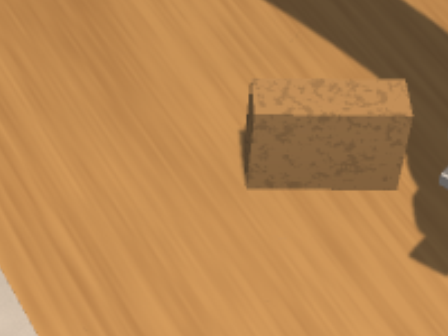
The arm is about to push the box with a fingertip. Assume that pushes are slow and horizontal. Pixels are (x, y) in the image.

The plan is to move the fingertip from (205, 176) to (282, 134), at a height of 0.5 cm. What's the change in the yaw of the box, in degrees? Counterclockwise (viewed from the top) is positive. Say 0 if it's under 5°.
-39
